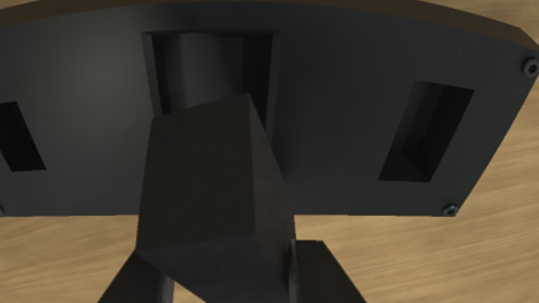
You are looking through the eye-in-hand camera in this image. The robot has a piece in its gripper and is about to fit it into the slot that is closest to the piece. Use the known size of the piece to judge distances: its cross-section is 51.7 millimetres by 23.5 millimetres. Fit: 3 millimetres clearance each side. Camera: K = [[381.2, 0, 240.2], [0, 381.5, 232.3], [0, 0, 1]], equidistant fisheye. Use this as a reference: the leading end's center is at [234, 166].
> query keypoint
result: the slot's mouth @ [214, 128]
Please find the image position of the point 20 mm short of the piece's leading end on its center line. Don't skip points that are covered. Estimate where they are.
[235, 230]
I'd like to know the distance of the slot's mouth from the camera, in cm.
10.9 cm
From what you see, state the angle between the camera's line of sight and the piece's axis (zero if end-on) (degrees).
54
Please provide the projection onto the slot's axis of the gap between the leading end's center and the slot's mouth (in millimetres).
9.6
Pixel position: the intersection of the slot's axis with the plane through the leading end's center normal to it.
[212, 151]
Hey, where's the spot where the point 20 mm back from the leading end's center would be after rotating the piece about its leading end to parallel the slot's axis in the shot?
[234, 223]
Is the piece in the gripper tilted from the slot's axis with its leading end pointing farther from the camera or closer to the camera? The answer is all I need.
closer
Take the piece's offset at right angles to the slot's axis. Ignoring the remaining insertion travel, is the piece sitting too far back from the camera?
Yes.
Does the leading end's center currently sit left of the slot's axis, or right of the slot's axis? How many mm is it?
5.8 mm right
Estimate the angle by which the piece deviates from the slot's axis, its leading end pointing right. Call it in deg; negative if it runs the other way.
-1
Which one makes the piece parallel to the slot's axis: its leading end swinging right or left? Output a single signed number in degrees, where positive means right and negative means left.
+1
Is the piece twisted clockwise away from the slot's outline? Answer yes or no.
No
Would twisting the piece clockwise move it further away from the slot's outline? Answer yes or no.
No
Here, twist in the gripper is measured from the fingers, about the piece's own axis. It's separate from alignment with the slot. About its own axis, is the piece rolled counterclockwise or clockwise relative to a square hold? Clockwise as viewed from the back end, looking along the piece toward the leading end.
counterclockwise
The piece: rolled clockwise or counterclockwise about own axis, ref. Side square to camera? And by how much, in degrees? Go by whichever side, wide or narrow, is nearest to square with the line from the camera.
17° counterclockwise
